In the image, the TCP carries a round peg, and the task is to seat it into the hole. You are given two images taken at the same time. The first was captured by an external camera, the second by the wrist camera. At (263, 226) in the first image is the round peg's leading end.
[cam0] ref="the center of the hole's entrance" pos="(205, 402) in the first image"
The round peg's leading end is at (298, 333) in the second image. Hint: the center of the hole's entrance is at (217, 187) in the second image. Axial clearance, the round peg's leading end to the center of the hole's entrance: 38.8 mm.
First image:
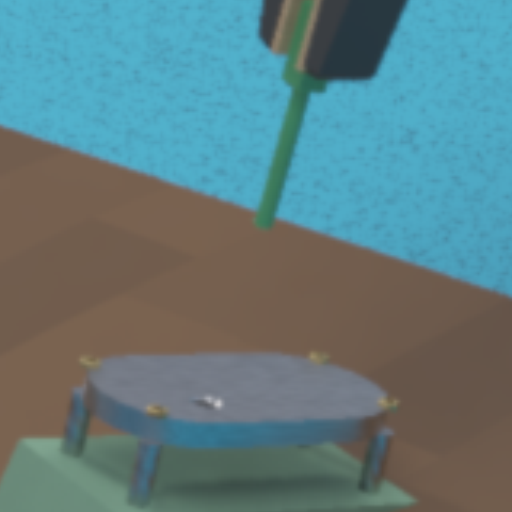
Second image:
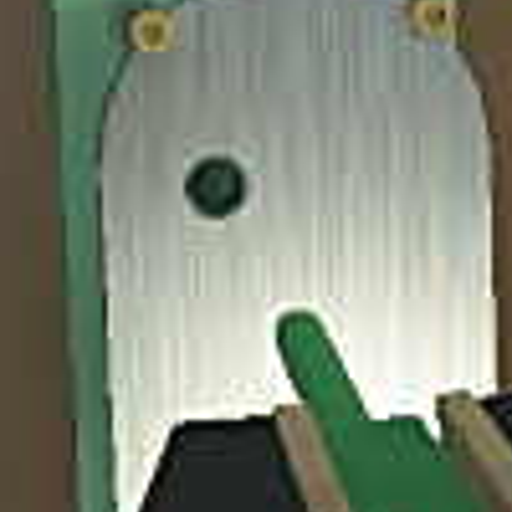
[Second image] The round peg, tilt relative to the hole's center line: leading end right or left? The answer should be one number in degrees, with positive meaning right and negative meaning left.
4
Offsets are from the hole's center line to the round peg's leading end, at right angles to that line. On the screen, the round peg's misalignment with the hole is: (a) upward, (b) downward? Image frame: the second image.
(b) downward
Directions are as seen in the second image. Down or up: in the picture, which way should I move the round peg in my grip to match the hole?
up
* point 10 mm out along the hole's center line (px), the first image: (215, 357)
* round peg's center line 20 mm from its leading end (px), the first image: (288, 137)
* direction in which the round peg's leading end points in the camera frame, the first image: [-0.29, 0.93, 0.22]
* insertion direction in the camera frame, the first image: [-0.24, 0.96, 0.18]
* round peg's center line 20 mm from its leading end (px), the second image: (336, 414)
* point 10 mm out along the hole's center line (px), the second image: (233, 206)
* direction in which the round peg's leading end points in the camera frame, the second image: [-0.01, -0.11, 0.99]
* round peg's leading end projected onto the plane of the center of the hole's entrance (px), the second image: (221, 235)
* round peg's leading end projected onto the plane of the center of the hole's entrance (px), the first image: (223, 401)
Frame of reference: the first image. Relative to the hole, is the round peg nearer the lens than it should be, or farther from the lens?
Farther
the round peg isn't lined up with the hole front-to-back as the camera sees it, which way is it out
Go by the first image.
back, away from the camera
